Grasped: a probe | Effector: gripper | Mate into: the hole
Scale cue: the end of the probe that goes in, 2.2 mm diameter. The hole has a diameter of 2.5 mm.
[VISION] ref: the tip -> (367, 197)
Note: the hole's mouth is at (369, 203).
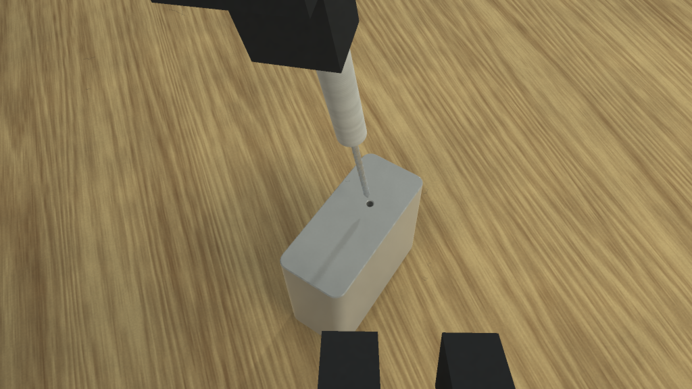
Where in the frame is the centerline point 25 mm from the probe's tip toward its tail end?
(358, 162)
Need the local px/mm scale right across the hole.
2.8
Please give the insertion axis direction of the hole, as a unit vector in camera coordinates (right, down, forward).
[0.02, 0.56, 0.83]
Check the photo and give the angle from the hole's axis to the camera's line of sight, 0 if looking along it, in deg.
33
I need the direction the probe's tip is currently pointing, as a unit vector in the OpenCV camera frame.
[0.15, 0.44, 0.89]
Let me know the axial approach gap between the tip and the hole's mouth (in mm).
6
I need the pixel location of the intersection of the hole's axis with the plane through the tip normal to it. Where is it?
(370, 193)
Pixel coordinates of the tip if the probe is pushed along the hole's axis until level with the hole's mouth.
(367, 207)
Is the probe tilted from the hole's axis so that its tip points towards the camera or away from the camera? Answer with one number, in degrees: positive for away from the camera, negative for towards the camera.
8
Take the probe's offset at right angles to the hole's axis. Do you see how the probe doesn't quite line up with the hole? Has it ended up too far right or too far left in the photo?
It's ended up too far left.
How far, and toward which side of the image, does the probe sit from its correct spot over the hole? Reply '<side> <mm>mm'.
left 1mm
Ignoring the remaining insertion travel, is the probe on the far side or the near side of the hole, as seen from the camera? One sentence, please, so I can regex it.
It is on the near side.
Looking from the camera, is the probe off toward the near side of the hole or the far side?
Near side
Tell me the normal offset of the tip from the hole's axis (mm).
2
